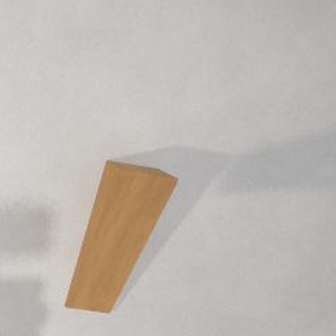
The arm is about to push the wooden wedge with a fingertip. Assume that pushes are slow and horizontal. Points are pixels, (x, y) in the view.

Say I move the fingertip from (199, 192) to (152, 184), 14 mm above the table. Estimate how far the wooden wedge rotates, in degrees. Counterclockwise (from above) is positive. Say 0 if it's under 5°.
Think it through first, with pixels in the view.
In the view, it goes mostly left.
The center of mass is at (117, 228). Projected to the push's height, it's at (121, 233).
The push's line passes above the center of mass.
Pushing left, above the center of mass, turns it counterclockwise.
Answer: 13
